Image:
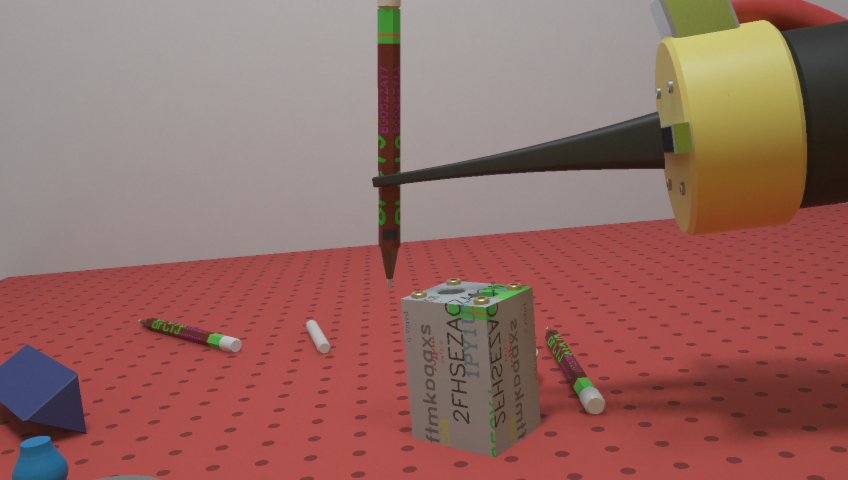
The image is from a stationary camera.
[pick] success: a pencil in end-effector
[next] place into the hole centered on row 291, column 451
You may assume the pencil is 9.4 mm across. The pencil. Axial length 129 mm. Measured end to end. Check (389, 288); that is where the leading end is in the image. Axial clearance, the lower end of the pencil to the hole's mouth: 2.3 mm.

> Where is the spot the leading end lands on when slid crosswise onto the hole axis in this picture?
(450, 285)

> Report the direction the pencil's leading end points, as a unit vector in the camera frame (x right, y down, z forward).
[-0.01, 0.97, 0.24]

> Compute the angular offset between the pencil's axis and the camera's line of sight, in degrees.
72.8°

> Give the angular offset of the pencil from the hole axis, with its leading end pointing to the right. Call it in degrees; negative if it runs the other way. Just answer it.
-4.9

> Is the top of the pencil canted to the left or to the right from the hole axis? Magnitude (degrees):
right, 4.9°

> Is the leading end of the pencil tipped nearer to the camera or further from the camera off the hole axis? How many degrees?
further, 4.9°

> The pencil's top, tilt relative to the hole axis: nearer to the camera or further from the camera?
nearer

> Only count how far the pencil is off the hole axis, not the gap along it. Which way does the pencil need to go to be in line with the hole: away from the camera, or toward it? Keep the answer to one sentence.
It needs to go toward the camera.

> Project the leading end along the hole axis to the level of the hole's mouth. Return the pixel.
(390, 294)

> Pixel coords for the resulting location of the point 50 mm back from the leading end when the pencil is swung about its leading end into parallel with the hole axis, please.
(379, 173)

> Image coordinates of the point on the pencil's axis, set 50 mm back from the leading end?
(389, 173)

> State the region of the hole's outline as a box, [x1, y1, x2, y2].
[437, 287, 465, 294]
